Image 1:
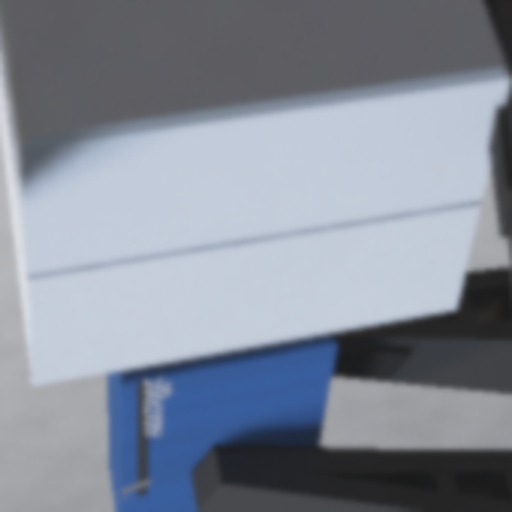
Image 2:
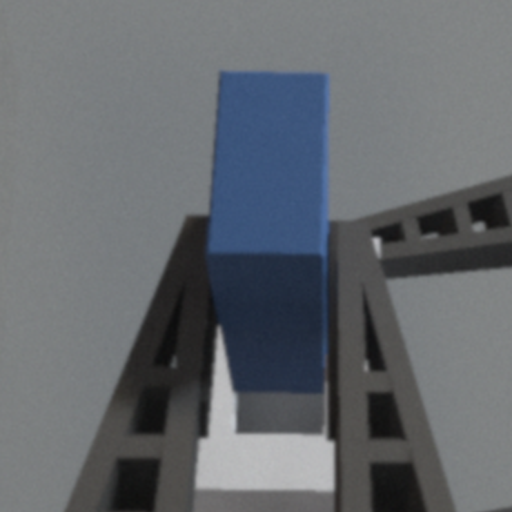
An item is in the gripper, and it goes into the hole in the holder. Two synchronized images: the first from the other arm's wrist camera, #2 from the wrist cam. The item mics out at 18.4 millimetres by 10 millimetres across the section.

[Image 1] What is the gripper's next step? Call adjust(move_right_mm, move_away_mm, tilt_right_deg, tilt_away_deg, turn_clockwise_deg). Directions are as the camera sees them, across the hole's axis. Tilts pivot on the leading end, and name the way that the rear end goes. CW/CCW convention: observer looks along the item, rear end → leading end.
adjust(-0.4, -0.1, 0, -2, 0)
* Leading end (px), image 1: [220, 310]
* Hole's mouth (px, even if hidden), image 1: [222, 212]
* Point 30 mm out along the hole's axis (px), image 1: [208, 398]
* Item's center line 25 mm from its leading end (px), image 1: [211, 439]
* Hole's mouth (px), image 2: [281, 356]
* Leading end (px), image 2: [282, 314]
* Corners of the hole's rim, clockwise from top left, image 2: [240, 281], [328, 283], [324, 434], [230, 433]
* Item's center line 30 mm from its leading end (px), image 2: [272, 199]
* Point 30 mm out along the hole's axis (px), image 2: [283, 256]
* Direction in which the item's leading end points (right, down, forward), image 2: [-0.07, 0.49, 0.87]
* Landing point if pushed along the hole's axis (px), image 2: [280, 359]
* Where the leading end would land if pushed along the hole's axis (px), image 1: [227, 211]
